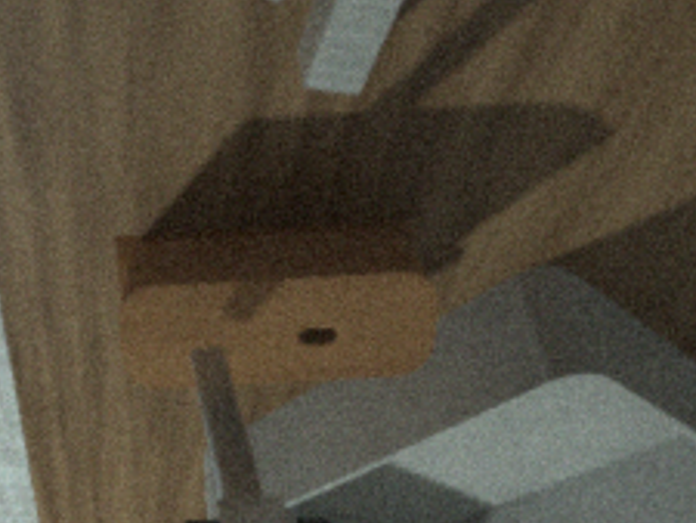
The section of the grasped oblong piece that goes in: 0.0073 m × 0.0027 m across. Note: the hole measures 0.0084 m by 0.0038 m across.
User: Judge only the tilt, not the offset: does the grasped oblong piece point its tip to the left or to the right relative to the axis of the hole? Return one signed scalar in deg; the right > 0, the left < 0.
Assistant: -5
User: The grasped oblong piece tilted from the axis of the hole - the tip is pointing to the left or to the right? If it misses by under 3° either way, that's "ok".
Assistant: left
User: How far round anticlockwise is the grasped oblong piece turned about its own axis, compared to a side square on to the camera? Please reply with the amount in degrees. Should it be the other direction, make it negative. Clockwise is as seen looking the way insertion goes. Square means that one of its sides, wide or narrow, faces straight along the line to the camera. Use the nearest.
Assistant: -12
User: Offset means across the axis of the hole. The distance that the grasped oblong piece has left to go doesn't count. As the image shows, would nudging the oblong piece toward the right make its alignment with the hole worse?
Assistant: No
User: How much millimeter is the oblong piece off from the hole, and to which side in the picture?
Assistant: 23.6 mm to the left
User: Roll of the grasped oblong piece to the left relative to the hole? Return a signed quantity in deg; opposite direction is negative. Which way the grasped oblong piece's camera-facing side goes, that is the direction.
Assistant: -3
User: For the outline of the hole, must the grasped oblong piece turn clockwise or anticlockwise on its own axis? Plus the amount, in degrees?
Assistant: 3° anticlockwise
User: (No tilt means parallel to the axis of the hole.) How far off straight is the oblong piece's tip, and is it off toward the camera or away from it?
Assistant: 2°, toward the camera
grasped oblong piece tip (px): (207,352)
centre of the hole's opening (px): (319,336)
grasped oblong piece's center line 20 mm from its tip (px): (219,406)
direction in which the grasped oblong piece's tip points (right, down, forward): [-0.09, -0.50, 0.86]
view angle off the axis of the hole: 30°
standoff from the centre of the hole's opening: 2.6 mm
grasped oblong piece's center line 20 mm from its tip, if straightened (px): (210,405)
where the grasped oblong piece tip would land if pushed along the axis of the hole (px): (206,346)
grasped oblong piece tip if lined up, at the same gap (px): (321,342)
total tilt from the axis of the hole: 5°
